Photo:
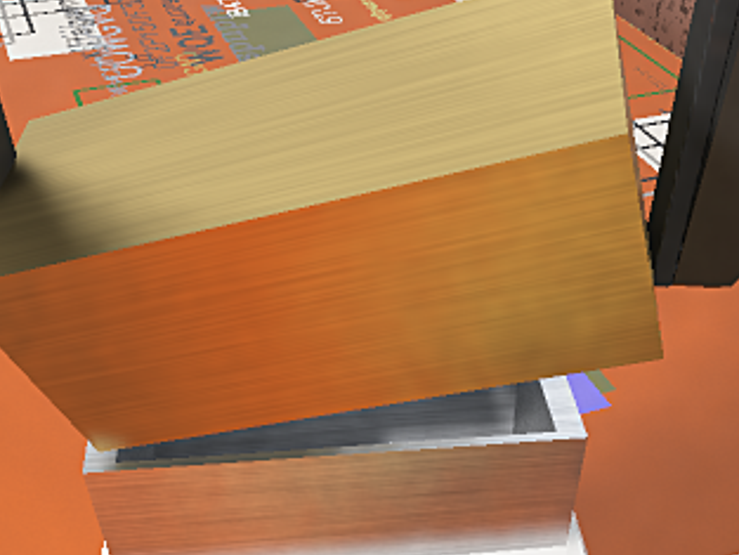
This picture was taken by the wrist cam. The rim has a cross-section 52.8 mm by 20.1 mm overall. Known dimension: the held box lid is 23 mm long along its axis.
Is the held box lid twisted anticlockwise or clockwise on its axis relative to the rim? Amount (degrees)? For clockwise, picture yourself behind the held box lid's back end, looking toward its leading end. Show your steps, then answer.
Across its leading end, its midline runs from (128, 367) to (652, 267)
Matched to the rim, that would run from (120, 406) to (641, 229)
So it's rolled about 12° clockwise
Answer: clockwise, 12 degrees
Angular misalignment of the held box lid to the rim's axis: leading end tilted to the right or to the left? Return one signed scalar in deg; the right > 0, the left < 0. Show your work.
Leading end at (370, 321)
20 mm back along its center line: (289, 157)
If it were straight, that would be at (366, 132)
The difference has a component of 77.2 px to the left
At about 11.67 px/mm, that's 77.2 / 11.67 = 6.6 mm
Its back end leans asin(6.6 / 20) = 19° that way, so its leading end points to the right
Answer: +19
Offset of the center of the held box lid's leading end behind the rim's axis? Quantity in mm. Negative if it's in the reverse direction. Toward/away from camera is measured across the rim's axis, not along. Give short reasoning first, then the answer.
Leading end at (370, 321), rim at (336, 392)
Gap along the axis ≈ 11.5 mm
Pushed straight on, it lands at (372, 406)
Its miss has a component of 15.2 px toward the viewer
Scale that way ≈ 5.9 px/mm
Offset = 15.2 / 5.9 = 2.6 mm
Answer: -2.6
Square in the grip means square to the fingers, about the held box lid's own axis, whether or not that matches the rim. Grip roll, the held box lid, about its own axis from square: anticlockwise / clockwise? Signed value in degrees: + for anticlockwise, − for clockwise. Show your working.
Across its leading end, its midline runs from (128, 367) to (652, 267)
Square in the fingers, that would run from (129, 362) to (653, 272)
So it's rolled about 1° anticlockwise
Answer: +1
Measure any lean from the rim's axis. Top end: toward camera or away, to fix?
away
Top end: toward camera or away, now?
toward
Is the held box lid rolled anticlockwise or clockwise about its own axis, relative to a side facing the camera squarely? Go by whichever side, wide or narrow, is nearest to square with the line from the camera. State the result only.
clockwise
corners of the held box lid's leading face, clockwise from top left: (152, 291), (642, 187), (664, 361), (100, 454)
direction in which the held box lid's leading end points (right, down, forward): [0.29, 0.57, 0.77]
